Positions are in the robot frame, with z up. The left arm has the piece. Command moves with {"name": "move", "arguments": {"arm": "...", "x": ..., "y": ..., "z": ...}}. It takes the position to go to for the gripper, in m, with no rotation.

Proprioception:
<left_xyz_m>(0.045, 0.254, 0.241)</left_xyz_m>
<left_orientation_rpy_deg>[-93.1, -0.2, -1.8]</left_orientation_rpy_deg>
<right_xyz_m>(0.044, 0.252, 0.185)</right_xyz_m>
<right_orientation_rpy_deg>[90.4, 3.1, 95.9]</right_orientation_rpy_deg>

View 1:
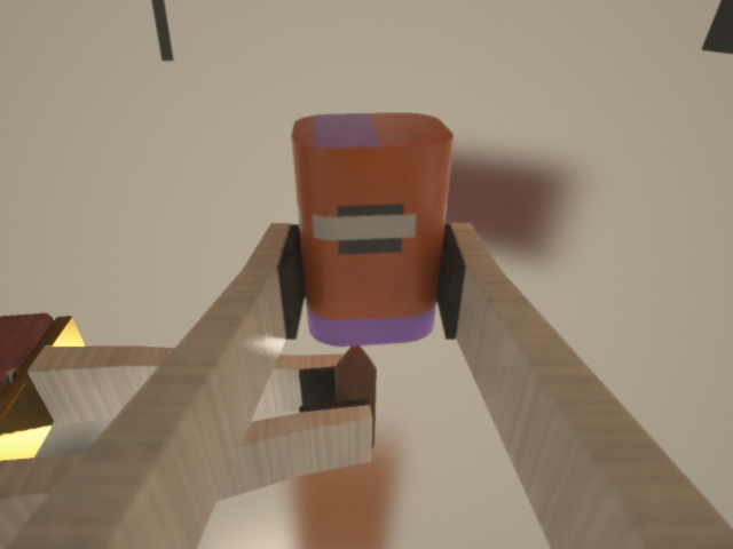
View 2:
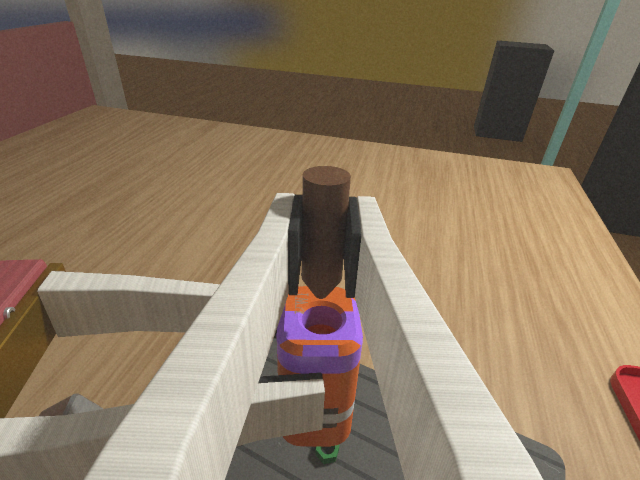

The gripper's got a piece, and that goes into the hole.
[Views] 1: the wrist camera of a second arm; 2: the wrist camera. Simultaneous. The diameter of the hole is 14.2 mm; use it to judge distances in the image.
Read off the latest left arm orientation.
[-93.1, -0.2, -1.8]

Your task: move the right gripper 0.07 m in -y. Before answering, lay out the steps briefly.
Now at (0.044, 0.252, 0.185)
Move by (0.000, -0.070, 0.000)
x: 0.044 + 0.000 = 0.044
y: 0.252 - 0.070 = 0.182
z: 0.185 + 0.000 = 0.185
=> {"name": "move", "arguments": {"arm": "right", "x": 0.044, "y": 0.182, "z": 0.185}}
